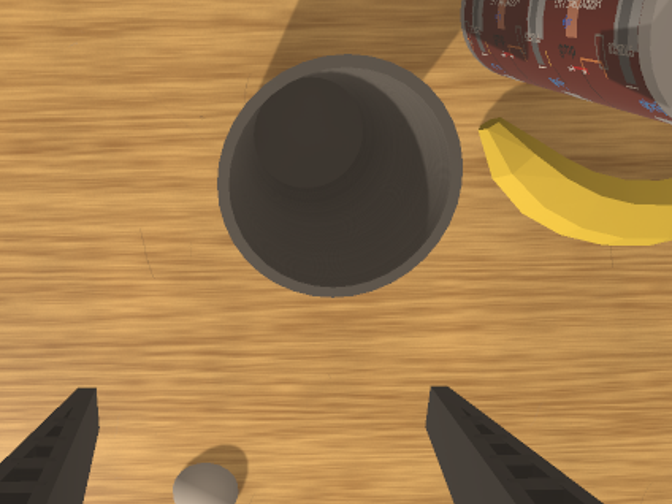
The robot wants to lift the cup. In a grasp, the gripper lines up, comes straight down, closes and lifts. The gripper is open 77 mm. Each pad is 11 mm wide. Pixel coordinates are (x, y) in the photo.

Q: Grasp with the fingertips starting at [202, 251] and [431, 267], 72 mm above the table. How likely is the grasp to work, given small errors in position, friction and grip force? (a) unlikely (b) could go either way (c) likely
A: a
